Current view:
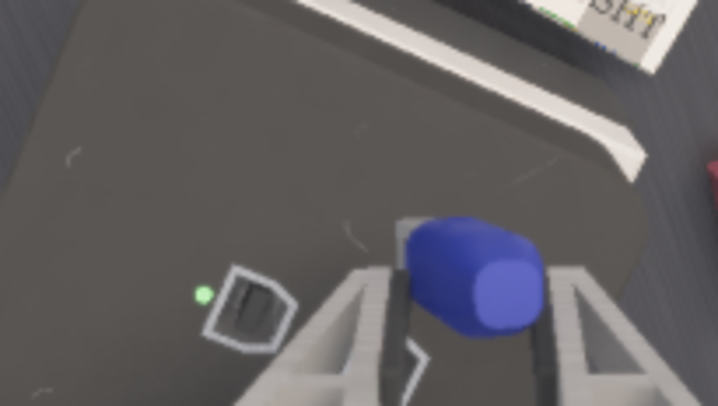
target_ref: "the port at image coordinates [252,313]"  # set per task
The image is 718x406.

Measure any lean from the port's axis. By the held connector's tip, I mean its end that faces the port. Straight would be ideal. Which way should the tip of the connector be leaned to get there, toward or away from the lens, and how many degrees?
Toward the lens, 11°

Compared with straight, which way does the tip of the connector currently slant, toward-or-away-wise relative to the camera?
Away from the camera

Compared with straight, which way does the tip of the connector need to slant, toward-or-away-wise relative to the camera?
Toward the camera

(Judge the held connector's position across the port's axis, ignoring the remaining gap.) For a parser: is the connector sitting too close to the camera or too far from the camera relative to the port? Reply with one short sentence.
It is too close to the camera.

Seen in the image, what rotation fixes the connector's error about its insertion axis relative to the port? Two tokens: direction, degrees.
clockwise 26

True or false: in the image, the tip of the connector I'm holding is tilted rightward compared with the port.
False

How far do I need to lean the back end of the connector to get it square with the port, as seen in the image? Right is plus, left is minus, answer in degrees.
-10°

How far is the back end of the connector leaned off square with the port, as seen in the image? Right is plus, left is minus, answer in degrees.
10°

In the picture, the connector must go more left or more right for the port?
More left

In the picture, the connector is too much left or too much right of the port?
Too much right

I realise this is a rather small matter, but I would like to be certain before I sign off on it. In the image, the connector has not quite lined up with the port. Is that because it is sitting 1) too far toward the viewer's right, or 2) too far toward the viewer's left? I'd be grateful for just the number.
1
